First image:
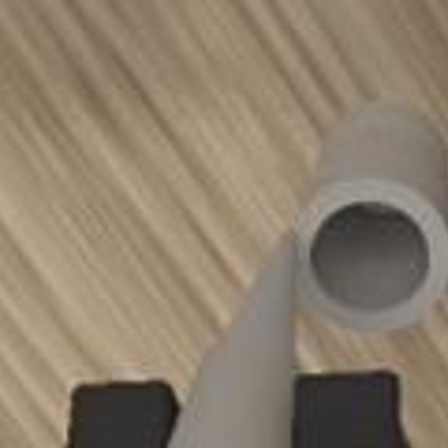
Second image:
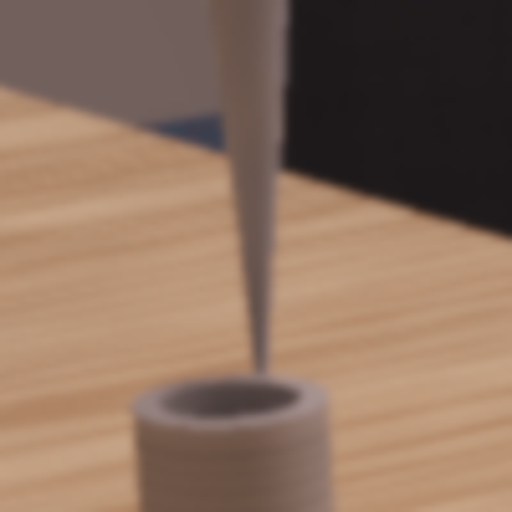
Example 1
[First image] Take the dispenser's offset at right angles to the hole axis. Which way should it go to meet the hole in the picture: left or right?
Right
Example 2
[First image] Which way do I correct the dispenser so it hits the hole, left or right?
right
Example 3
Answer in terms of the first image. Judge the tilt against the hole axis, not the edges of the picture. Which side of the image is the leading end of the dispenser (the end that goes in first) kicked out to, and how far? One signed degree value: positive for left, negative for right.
1.6°
